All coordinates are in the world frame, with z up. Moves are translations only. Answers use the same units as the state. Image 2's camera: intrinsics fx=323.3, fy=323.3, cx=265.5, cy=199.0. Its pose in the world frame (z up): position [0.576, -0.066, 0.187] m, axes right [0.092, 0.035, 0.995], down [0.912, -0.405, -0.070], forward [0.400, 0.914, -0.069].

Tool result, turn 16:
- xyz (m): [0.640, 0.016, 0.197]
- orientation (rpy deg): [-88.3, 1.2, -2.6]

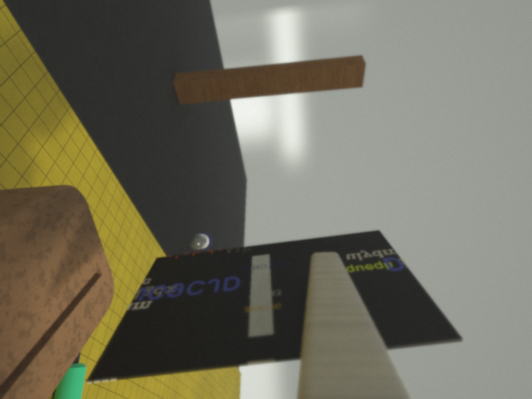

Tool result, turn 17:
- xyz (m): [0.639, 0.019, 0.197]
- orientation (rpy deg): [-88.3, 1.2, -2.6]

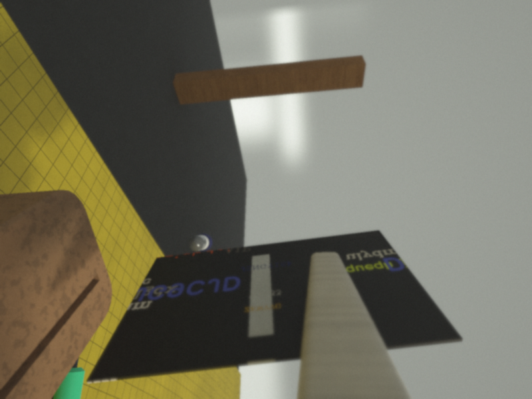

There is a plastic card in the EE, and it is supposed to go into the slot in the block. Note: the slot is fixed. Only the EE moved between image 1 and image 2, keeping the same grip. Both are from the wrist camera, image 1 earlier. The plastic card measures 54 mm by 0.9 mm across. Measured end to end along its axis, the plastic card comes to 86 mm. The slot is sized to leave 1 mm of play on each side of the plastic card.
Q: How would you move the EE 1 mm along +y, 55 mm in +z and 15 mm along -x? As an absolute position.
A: [0.624, 0.020, 0.252]
